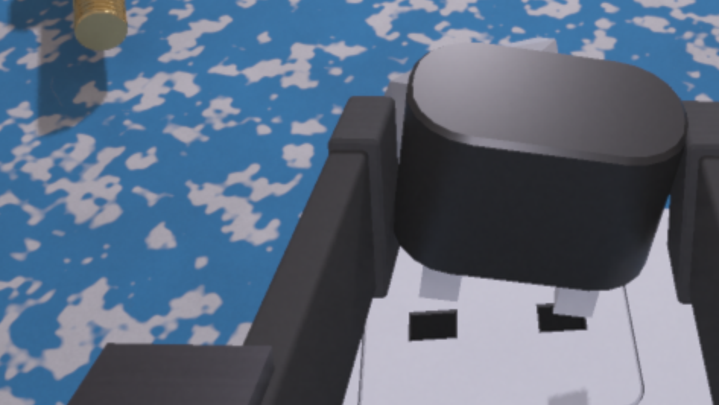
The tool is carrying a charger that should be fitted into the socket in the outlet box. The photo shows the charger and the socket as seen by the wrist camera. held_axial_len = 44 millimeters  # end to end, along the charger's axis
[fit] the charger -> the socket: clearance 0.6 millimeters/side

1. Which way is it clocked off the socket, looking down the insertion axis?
Clockwise
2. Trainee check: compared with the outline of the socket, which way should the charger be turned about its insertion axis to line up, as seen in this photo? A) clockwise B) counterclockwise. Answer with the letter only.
B
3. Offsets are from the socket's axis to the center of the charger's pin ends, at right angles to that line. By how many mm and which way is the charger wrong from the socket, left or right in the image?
1 mm right
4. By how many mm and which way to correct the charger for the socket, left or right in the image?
1 mm left
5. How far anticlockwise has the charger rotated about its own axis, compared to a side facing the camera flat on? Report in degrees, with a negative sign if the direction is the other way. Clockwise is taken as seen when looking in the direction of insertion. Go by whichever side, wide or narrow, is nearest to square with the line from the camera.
8
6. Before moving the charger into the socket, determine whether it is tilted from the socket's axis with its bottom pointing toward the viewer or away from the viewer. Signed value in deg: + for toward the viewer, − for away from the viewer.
0
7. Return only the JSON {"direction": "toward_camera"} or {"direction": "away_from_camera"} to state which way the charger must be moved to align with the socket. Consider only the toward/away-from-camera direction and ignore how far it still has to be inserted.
{"direction": "away_from_camera"}
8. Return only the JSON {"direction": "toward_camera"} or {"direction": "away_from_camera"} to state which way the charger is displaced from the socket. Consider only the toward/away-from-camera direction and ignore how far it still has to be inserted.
{"direction": "toward_camera"}
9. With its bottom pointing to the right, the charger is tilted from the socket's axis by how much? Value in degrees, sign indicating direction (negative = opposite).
-9
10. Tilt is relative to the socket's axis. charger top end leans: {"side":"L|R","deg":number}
{"side":"R","deg":9}
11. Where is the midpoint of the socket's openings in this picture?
[497, 320]
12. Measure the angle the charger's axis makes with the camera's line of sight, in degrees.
39 deg
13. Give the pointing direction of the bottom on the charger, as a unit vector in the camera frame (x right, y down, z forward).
[-0.15, 0.80, 0.58]
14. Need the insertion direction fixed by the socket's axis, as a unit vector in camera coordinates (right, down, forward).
[0.00, 0.80, 0.60]
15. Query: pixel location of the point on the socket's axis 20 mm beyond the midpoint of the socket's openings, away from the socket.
[495, 242]
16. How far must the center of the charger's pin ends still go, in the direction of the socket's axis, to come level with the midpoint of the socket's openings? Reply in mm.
9 mm
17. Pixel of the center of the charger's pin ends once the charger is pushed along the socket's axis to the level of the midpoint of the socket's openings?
[506, 333]
